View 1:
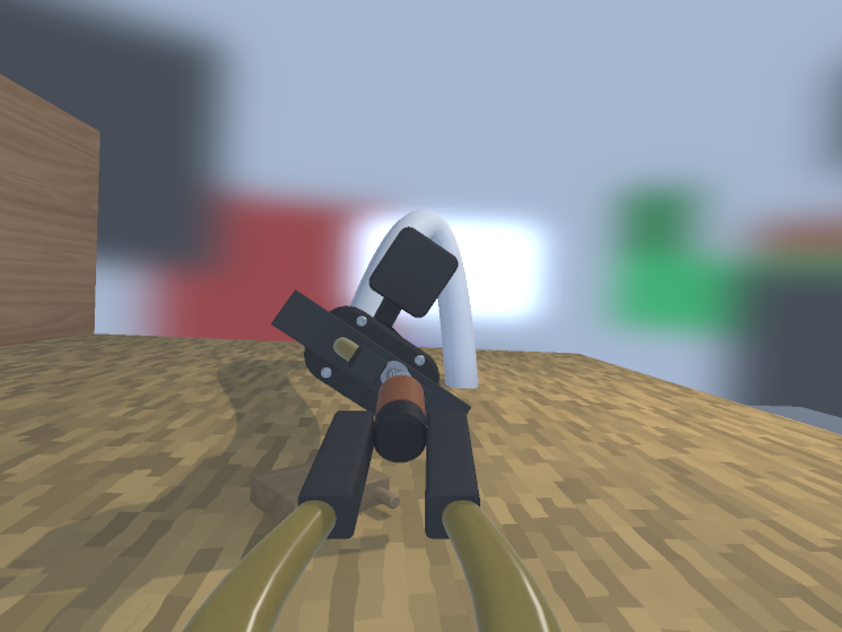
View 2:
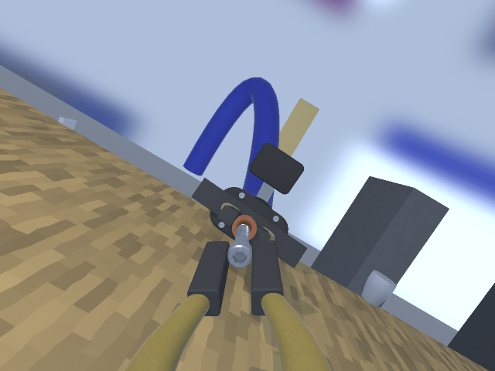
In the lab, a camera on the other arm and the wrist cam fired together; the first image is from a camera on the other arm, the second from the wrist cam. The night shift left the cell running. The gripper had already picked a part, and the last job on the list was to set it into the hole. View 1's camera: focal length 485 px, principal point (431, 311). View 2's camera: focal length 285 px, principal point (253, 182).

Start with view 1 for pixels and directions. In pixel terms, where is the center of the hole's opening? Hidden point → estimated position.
(401, 396)
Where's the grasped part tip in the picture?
(402, 381)
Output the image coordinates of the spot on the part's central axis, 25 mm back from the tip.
(393, 374)
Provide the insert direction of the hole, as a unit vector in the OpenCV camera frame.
[0.05, 0.23, -0.97]
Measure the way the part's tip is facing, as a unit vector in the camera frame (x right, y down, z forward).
[0.19, -0.05, -0.98]
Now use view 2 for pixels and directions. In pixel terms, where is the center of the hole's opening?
(244, 228)
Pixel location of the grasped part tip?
(243, 230)
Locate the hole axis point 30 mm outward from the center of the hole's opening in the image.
(243, 234)
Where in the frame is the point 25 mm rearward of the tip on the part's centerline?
(239, 257)
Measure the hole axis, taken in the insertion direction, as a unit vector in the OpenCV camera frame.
[-0.02, 0.07, 1.00]
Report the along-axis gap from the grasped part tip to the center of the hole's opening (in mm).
11 mm
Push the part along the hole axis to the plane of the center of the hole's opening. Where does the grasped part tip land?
(243, 228)
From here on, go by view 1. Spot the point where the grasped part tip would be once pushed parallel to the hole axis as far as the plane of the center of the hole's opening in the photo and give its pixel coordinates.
(402, 396)
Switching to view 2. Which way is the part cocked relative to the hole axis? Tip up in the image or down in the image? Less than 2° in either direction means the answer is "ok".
up
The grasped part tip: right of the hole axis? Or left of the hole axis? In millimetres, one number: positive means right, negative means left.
0
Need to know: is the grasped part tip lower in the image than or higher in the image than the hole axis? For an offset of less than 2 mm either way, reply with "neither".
neither
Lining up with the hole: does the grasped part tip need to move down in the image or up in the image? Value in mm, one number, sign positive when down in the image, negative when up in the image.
0
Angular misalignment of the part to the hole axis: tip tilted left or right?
right
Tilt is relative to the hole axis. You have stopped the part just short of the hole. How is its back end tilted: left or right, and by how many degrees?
Left, 2°
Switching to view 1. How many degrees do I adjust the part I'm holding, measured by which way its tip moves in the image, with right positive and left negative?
-7°
